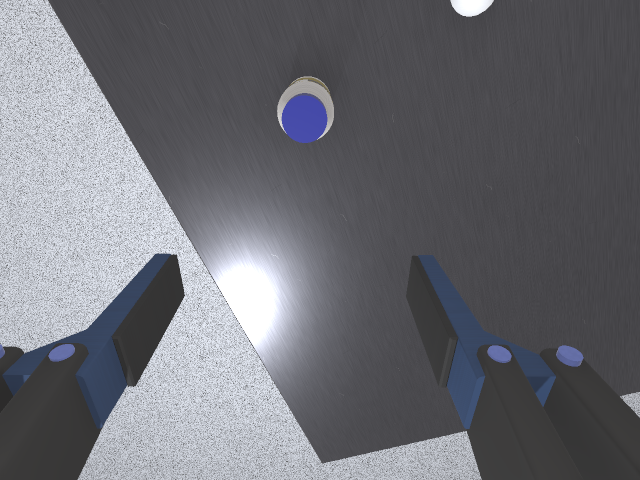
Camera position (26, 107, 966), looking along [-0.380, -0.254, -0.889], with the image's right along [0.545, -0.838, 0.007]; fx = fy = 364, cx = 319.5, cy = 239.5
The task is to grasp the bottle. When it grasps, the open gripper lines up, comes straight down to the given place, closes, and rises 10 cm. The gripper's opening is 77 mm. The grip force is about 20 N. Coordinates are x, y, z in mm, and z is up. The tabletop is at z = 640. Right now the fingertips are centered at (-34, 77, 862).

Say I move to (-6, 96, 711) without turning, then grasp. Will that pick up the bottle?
Yes.

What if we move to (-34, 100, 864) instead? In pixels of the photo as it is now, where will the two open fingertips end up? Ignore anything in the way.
(111, 245) and (353, 246)

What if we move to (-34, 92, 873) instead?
(124, 272) and (378, 273)

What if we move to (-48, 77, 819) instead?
(200, 245) and (369, 246)

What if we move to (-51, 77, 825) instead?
(193, 257) and (366, 258)

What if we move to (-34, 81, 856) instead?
(174, 260) and (394, 262)

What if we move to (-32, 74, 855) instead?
(196, 263) and (413, 264)

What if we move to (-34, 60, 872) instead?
(219, 314) and (455, 315)

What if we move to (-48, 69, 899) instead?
(143, 401) and (430, 401)
